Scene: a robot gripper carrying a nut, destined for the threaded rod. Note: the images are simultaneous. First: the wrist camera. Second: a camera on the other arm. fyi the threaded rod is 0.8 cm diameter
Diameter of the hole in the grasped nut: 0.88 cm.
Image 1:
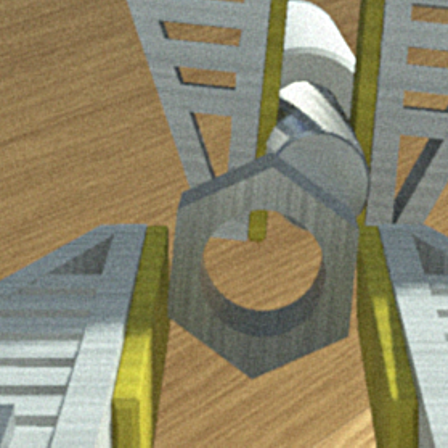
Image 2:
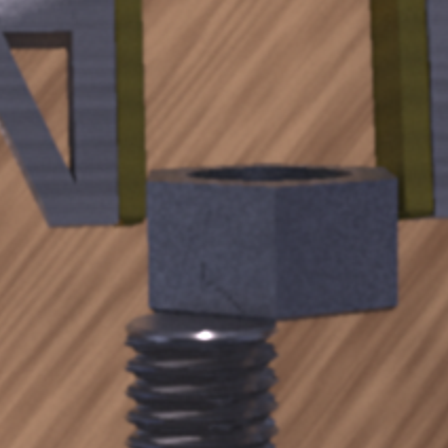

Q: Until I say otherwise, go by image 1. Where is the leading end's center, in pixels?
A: [262, 250]
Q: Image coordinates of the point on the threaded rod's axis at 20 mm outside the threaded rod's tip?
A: [332, 244]
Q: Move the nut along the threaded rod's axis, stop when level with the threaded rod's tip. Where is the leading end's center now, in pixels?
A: [262, 250]
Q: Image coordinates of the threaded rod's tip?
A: [319, 183]
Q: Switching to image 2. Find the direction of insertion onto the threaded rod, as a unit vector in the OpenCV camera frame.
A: [0.01, 1.00, 0.04]
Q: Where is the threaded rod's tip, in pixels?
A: [200, 321]
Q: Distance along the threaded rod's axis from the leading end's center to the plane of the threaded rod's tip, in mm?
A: 0.2 mm
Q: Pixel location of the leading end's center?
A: [270, 301]
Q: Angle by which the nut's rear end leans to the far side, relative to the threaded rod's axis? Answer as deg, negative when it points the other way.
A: 0
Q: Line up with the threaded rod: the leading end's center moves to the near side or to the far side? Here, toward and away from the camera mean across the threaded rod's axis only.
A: near side
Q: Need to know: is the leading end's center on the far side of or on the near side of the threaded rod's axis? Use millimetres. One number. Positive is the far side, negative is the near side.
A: 5.5
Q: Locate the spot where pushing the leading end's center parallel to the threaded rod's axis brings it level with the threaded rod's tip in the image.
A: [270, 304]
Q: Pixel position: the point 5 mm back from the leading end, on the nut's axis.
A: [269, 207]
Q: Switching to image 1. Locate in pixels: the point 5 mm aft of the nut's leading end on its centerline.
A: [262, 266]
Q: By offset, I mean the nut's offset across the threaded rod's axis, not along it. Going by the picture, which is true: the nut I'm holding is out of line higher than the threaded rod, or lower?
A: lower
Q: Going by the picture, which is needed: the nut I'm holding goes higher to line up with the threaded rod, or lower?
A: higher
